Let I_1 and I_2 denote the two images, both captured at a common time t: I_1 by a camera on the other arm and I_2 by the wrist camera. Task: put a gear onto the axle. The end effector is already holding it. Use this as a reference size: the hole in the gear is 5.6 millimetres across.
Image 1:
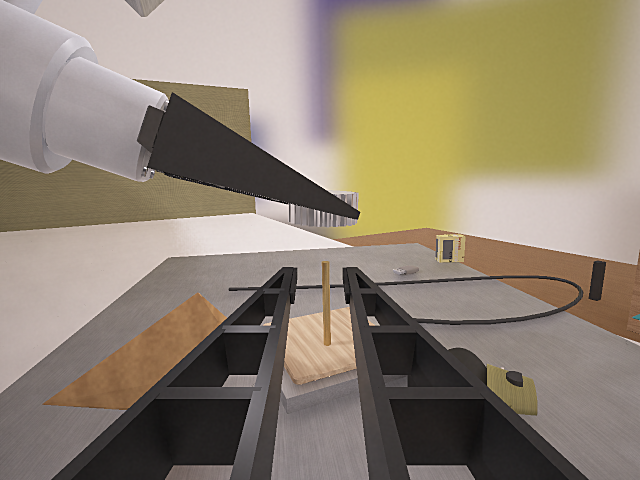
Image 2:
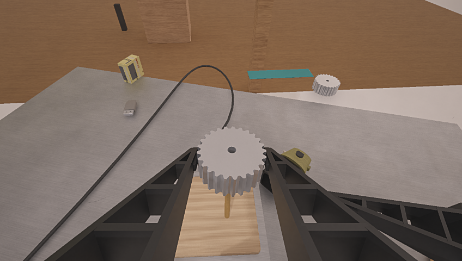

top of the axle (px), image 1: x=325, y=261
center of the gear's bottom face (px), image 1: x=322, y=221
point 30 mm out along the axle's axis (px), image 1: x=324, y=217
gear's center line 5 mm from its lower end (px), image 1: x=323, y=213
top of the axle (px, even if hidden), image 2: x=227, y=185
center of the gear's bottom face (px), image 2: x=230, y=167
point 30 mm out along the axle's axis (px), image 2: x=228, y=164
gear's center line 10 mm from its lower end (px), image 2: x=231, y=158
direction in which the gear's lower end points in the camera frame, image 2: [-0.05, 0.72, 0.69]
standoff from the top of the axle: 27.6 mm
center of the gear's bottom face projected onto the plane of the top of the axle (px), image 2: x=229, y=187
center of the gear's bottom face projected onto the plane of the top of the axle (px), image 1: x=323, y=262
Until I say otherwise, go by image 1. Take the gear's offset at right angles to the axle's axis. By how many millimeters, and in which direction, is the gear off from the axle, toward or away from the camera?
1.7 mm toward the camera
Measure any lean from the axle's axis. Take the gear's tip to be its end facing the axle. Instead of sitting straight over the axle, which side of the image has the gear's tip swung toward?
Left
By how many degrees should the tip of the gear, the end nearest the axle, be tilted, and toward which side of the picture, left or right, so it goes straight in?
3° to the right
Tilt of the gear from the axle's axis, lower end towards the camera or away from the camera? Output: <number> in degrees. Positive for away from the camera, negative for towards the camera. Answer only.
1
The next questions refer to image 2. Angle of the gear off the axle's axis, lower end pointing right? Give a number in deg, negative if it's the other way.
-1
